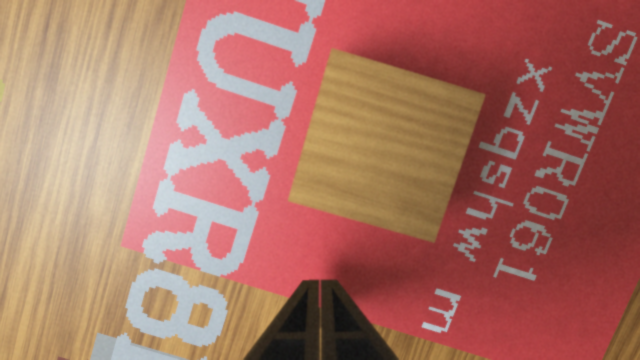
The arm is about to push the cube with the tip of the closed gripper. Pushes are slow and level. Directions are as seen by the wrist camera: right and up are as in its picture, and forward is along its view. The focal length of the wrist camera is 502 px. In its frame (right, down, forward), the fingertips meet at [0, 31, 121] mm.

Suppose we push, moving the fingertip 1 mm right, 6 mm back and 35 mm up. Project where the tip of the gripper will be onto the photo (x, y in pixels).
[326, 158]

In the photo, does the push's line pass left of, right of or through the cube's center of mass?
Left of it

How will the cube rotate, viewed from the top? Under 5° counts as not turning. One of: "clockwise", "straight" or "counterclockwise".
clockwise

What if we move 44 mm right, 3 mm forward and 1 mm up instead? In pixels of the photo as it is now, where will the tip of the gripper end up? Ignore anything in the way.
[500, 300]
